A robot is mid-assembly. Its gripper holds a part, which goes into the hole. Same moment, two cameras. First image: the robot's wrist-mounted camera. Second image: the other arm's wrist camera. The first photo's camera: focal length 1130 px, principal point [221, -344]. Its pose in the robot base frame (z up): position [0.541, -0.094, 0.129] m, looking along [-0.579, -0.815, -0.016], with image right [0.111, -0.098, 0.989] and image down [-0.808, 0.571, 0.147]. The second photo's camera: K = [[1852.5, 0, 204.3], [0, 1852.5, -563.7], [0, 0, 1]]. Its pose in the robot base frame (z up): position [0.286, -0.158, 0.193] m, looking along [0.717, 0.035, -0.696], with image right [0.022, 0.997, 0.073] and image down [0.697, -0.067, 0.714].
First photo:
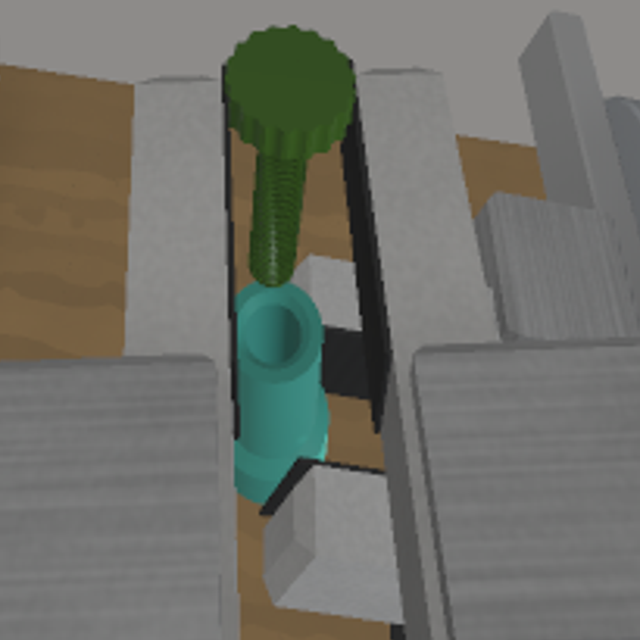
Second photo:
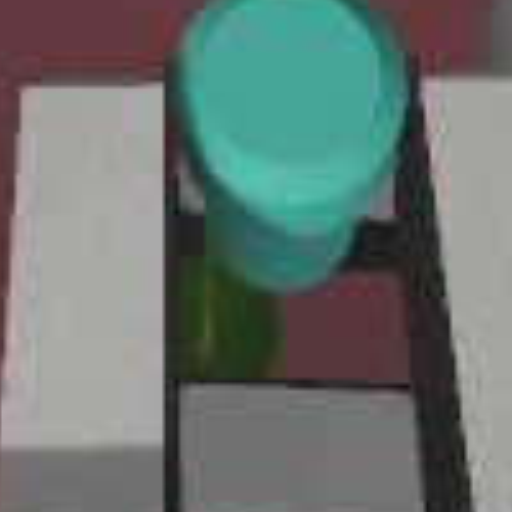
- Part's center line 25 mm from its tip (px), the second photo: [210, 327]
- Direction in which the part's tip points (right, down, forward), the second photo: [0.08, -0.64, -0.77]

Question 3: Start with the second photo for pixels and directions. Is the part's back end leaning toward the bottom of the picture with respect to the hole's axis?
Yes

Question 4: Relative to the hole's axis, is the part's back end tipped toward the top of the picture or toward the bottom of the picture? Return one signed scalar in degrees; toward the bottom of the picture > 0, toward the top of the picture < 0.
2.6
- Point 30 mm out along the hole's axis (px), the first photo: [278, 169]
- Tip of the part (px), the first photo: [271, 265]
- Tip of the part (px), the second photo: [238, 234]

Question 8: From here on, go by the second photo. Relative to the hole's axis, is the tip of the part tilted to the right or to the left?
Right

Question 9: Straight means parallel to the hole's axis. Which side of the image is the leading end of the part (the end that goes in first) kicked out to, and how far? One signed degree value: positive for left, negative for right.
-5.2°
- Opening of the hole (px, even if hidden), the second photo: [280, 211]
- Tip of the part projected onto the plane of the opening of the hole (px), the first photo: [270, 300]
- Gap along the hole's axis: 7.3 mm
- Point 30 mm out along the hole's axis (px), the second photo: [273, 309]
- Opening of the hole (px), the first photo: [273, 329]
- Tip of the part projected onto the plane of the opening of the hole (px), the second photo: [238, 207]
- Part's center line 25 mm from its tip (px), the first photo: [287, 104]
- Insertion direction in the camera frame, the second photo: [-0.01, -0.60, -0.80]

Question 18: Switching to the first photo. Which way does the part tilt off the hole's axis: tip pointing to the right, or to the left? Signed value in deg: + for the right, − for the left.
-2.4

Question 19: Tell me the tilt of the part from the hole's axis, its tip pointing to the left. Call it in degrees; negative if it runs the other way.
2.4
